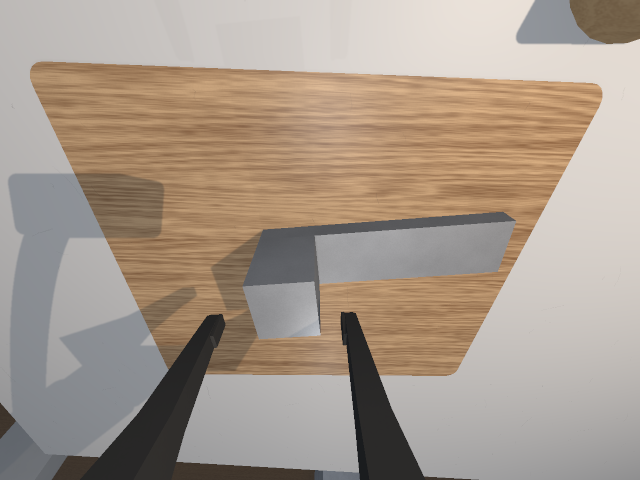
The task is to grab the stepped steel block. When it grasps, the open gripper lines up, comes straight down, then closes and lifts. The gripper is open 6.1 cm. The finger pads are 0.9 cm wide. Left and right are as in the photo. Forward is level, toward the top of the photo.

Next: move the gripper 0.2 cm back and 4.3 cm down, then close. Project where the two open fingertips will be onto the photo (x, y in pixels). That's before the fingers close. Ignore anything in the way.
(245, 270) and (335, 268)

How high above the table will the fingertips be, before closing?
2.0 cm

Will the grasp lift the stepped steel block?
Yes.

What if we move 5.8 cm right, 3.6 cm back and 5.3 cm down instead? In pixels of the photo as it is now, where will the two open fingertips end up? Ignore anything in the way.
(329, 296) and (407, 295)

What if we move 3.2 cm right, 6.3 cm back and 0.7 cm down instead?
(293, 374) and (382, 372)
